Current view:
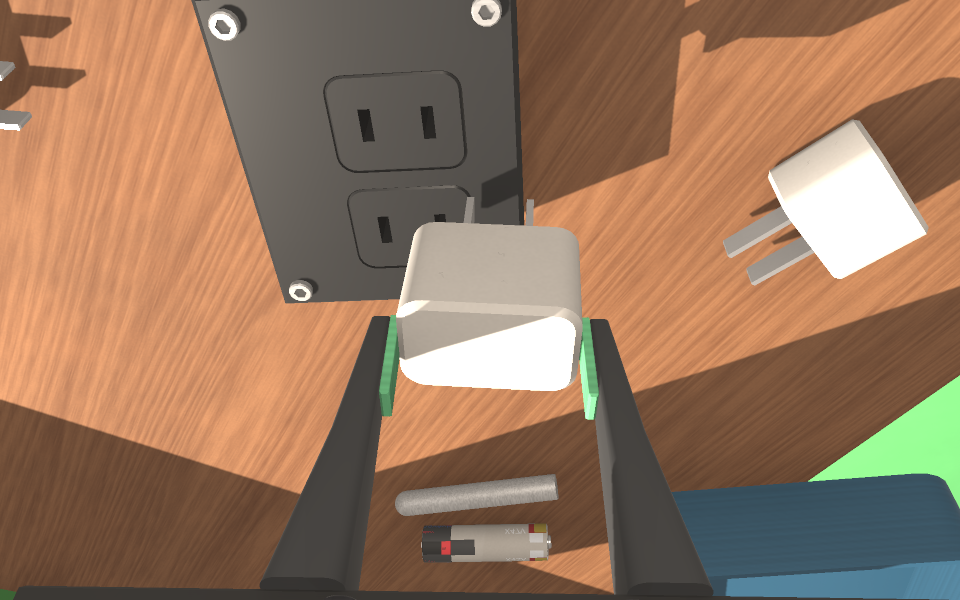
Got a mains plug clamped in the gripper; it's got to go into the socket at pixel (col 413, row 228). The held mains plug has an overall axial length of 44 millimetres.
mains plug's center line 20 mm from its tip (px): x=495, y=267
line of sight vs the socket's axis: 37 deg
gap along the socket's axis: 2.8 mm
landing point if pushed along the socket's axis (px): x=500, y=202

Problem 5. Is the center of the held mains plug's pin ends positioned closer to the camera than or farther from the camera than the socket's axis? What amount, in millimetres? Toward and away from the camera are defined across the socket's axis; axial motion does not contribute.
9.0 mm closer

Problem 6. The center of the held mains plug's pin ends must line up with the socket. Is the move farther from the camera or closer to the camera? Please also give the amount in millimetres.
9.0 mm farther

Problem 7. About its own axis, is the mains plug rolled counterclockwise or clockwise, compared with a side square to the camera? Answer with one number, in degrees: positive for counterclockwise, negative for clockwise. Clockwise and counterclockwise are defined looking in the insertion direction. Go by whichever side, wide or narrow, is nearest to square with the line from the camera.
3

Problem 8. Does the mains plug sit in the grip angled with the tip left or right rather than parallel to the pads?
right

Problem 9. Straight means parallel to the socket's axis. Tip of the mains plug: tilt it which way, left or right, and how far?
3° to the left

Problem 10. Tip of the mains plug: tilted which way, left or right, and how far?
3° to the right

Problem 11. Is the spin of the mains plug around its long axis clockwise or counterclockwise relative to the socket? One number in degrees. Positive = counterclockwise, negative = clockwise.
-4
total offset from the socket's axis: 20.9 mm
